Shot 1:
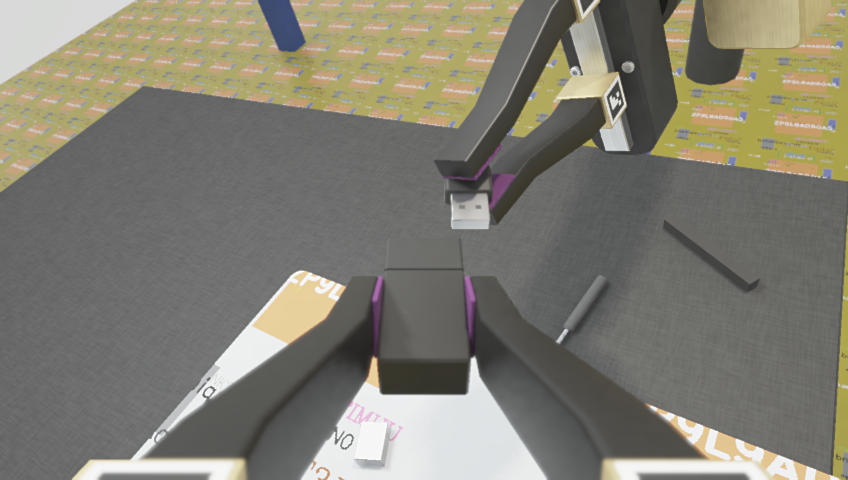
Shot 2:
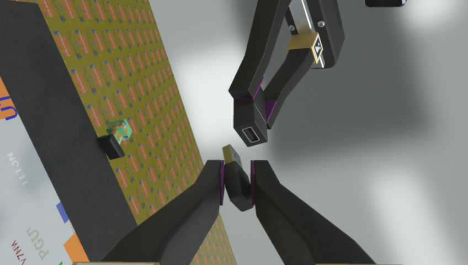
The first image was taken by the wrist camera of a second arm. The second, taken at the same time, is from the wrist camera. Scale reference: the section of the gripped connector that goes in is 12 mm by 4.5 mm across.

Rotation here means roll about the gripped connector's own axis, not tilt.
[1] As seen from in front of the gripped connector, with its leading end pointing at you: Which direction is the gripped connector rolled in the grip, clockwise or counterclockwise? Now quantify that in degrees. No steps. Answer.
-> clockwise, 25°

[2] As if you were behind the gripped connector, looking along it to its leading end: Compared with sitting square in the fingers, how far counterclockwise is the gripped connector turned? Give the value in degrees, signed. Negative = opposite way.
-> +25
